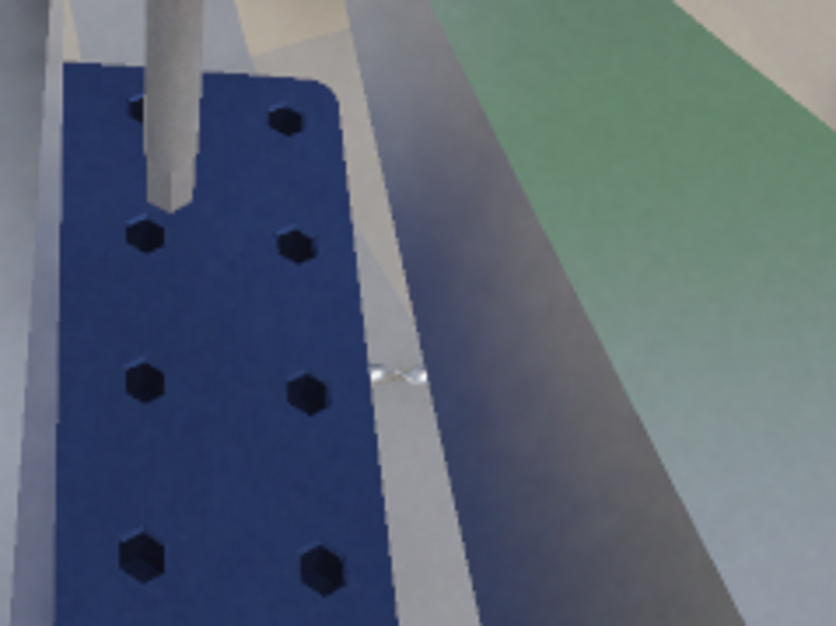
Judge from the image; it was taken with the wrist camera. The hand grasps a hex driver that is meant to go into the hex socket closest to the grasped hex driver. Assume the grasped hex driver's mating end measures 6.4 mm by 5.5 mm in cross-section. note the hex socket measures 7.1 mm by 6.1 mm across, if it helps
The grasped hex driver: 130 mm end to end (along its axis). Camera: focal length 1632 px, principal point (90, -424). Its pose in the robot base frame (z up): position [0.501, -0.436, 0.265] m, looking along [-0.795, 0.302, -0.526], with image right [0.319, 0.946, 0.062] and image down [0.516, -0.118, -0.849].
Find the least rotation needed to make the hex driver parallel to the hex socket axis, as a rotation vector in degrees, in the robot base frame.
[-7, -7, 0]
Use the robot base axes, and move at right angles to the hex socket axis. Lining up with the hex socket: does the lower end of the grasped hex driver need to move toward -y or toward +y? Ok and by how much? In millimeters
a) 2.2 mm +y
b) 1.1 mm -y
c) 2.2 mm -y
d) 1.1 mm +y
a
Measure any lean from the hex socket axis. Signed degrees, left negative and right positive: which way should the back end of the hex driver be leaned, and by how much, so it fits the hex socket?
+2.8°
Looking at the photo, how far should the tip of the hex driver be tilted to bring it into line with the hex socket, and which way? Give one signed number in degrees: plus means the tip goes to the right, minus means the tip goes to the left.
-2.8°
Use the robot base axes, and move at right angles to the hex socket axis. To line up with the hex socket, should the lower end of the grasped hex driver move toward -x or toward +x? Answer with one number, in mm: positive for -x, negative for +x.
-2.9
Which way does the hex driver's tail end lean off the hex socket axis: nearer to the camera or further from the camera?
Nearer
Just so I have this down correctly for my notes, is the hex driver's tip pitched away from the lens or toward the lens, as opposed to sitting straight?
Away
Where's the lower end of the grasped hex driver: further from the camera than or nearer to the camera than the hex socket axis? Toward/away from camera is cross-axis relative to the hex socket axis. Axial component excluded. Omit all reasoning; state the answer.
Further
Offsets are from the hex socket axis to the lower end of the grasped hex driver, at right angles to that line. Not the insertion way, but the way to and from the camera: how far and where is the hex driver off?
1.5 mm too far from the camera
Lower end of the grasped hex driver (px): (169, 189)
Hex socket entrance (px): (143, 554)
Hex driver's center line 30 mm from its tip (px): (173, 50)
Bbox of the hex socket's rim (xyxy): [122, 531, 164, 578]
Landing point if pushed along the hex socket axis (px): (122, 539)
